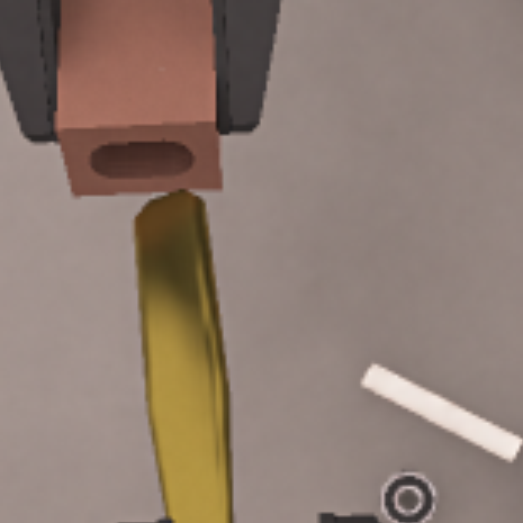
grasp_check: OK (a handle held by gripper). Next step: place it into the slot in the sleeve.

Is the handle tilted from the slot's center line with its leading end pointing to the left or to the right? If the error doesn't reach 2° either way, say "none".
Left
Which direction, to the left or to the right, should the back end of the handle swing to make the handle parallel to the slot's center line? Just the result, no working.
Left
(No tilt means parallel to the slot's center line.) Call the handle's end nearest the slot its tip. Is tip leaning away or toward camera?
away
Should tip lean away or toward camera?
toward
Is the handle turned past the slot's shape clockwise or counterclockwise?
counterclockwise
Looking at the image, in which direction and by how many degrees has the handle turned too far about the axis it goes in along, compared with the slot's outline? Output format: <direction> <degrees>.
counterclockwise 17
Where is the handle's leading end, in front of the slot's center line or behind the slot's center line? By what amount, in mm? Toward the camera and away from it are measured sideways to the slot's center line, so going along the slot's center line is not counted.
2.9 mm in front
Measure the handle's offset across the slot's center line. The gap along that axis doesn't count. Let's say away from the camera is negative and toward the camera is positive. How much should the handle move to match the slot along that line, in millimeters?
-2.9 mm
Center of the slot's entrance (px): (141,160)
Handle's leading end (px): (167,200)
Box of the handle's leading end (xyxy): [146, 189, 189, 212]
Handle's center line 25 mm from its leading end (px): (177,295)
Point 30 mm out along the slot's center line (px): (140,300)
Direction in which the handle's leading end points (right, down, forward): [-0.09, -0.76, 0.64]
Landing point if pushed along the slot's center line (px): (167,150)
